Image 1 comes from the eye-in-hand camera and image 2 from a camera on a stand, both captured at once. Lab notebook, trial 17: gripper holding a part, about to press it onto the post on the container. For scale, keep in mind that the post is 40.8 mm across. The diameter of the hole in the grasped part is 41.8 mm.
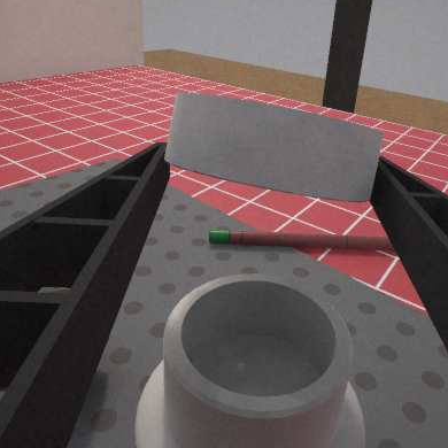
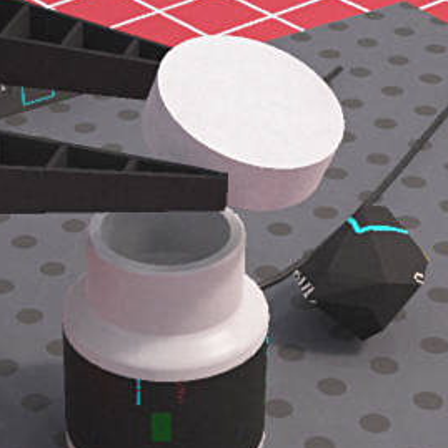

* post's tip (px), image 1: (258, 329)
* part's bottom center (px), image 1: (266, 178)
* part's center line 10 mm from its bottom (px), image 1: (275, 135)
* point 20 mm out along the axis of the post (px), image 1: (266, 252)
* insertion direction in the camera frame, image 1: [-0.07, 0.91, 0.40]
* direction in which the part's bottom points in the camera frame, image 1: [-0.19, 0.98, 0.07]
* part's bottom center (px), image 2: (232, 142)
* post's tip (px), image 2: (165, 229)
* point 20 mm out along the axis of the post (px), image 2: (165, 162)
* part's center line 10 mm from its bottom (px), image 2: (245, 112)
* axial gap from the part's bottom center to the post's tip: 28.3 mm
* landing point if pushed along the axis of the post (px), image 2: (229, 239)
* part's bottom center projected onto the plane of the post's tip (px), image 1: (257, 280)

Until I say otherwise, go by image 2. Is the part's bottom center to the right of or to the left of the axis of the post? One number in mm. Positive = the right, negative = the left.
+16.3

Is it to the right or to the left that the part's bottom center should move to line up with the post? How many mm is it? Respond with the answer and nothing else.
left, 16.3 mm

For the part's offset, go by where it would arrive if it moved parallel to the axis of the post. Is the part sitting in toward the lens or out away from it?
in

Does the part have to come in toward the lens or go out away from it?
out

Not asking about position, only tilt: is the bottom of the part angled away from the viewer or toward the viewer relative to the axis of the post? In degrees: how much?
away, 12.5°

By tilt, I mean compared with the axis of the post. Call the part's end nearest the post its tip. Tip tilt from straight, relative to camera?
12.5° away from the camera.
